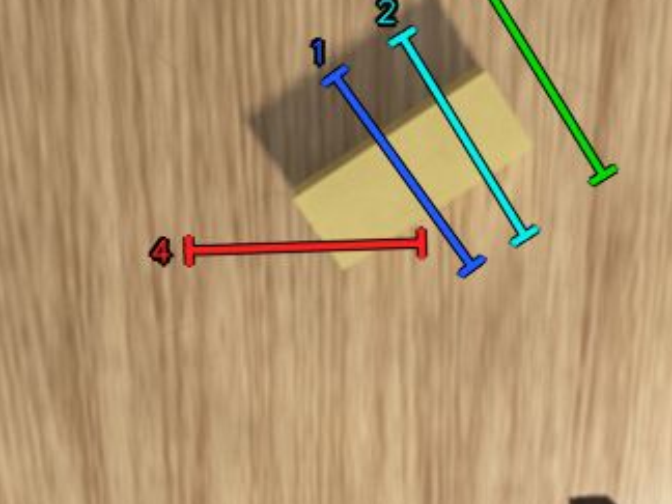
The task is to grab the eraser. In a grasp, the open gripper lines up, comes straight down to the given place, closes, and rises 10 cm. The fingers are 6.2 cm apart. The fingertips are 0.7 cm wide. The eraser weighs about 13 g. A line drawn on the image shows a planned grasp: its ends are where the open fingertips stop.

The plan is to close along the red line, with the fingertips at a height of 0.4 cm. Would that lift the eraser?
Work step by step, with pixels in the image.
Open fingertips: (189, 250) and (421, 243)
Way in: clear.
The fingers overlap it by 0.8 cm from their tips.
They only catch its edge, so the first finger pushes it aside.
Answer: No
